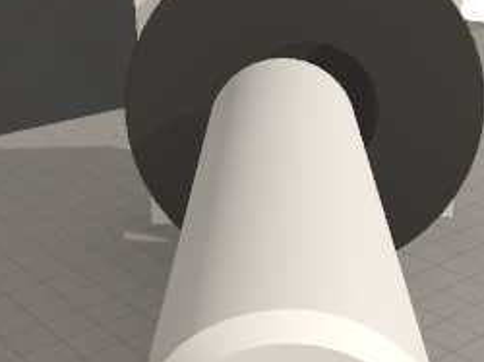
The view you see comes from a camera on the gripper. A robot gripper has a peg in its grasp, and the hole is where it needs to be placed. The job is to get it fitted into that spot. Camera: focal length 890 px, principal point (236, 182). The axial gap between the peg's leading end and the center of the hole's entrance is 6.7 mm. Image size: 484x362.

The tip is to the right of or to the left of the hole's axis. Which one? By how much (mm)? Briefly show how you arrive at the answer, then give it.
Tip at (281, 127), hole at (307, 112)
Gap along the axis ≈ 6.7 mm
Pushed straight in, it lands at (281, 117)
Its miss has a component of 25.7 px left
Scale that way ≈ 5.14 px/mm
Offset = 25.7 / 5.14 = 5.0 mm
Final answer: 5.0 mm left
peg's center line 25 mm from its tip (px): (282, 171)
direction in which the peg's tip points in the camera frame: [0.04, -0.35, 0.94]
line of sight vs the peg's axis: 17 deg
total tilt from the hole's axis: 0 deg
